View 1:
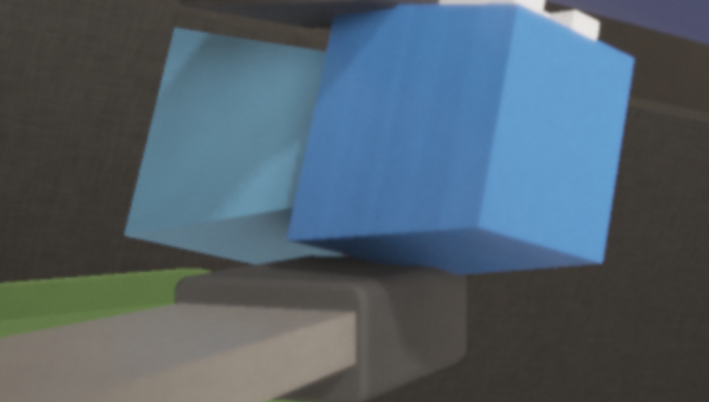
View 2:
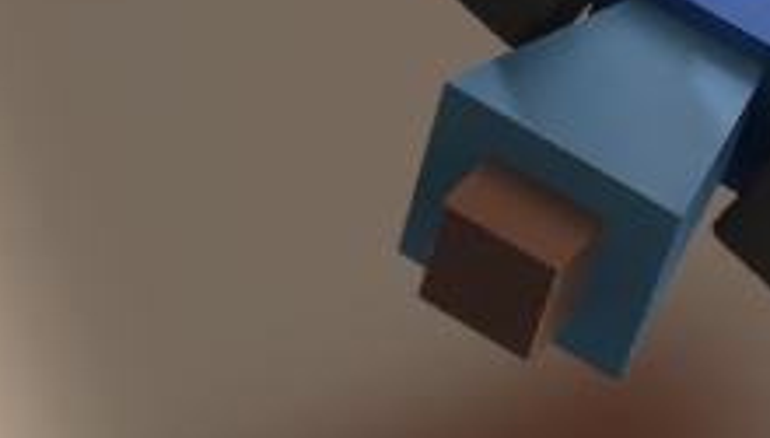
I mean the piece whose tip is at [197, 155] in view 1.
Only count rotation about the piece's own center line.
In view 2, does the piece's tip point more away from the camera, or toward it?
toward

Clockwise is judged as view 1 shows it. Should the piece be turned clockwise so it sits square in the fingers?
no

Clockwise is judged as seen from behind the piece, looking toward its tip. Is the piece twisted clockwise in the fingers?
yes

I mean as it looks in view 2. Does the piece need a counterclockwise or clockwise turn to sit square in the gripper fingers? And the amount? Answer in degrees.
clockwise, 15 degrees

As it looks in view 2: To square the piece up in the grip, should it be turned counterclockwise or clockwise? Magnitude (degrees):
clockwise, 15 degrees
